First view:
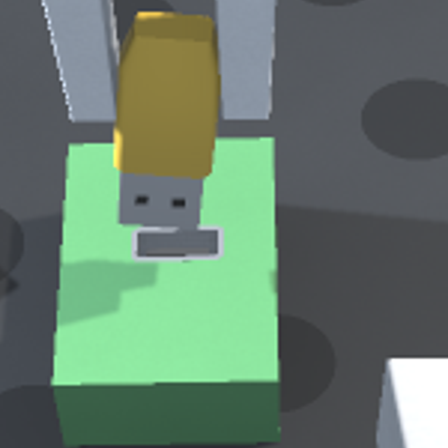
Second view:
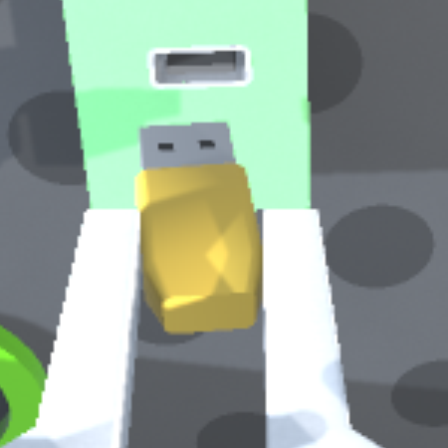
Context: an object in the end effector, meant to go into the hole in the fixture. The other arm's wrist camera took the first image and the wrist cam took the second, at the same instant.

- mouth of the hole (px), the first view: (177, 243)
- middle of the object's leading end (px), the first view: (158, 217)
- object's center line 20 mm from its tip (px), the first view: (166, 118)
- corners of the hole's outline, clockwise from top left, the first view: (137, 231), (218, 229), (218, 255), (136, 257)
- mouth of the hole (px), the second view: (199, 67)
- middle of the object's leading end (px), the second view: (183, 137)
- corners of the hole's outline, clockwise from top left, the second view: (153, 53), (244, 50), (246, 80), (156, 83)
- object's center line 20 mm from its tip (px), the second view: (196, 224)
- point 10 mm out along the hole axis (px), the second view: (197, 109)
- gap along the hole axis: 10.9 mm
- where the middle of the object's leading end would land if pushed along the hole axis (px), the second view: (186, 90)
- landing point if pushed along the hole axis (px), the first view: (163, 263)
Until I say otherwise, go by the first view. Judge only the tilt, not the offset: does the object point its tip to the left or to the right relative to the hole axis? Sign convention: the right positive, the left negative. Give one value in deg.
-7.3
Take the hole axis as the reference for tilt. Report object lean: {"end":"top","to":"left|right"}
{"end":"top","to":"right"}
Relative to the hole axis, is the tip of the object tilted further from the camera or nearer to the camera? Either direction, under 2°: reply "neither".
nearer
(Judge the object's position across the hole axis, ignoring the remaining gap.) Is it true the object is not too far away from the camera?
Yes
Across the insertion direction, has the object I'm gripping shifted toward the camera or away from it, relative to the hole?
It has shifted toward the camera.
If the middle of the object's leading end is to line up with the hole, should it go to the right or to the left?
right
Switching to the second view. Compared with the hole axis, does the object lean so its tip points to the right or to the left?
left
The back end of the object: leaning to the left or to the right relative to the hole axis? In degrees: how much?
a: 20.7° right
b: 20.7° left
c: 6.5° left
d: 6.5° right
d
